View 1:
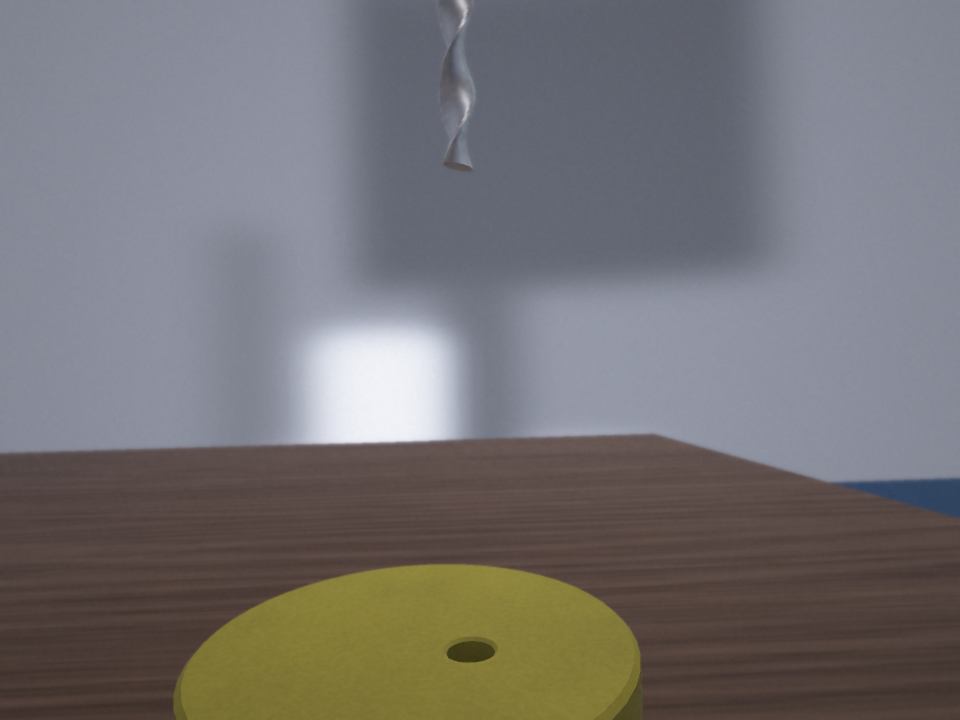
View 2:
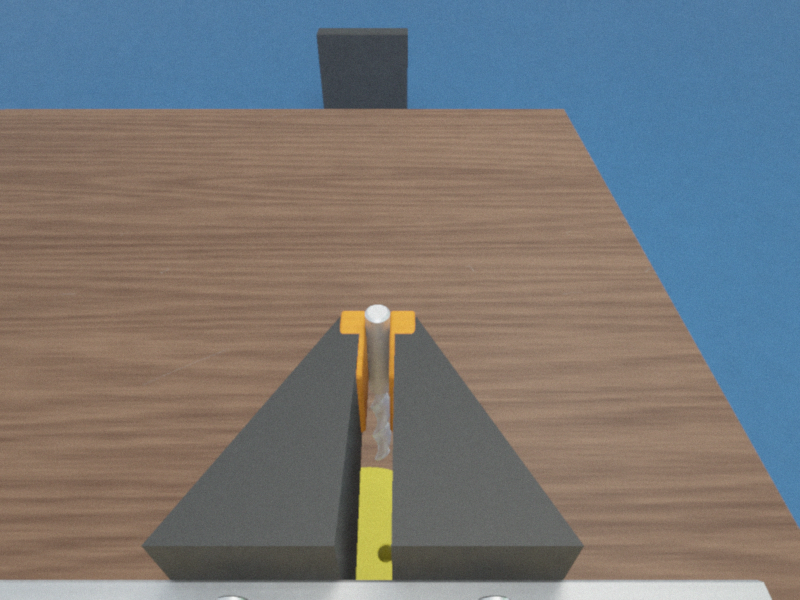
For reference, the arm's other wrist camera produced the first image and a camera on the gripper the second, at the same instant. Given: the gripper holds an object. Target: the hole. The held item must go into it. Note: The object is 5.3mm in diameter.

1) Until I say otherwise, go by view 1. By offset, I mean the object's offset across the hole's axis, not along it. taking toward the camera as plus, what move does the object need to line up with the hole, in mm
+3 mm
